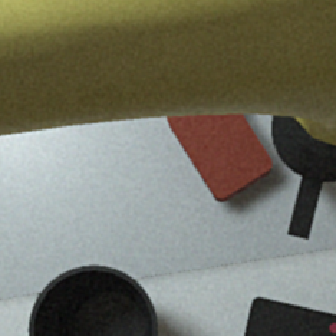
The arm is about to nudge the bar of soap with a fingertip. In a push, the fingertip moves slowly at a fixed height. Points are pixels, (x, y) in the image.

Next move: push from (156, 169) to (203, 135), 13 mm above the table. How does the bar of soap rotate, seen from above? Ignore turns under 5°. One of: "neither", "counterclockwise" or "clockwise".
clockwise
